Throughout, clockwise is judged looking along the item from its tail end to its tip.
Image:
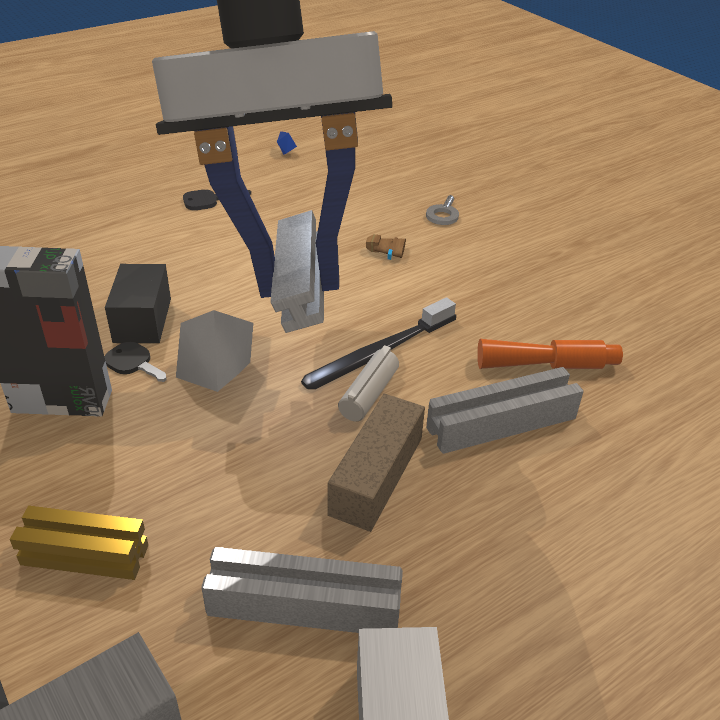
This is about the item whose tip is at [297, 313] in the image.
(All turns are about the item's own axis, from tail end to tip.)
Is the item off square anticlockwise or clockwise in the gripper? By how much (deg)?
clockwise, 12°

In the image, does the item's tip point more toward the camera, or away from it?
toward

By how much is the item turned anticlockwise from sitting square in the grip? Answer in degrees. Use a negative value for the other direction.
-12
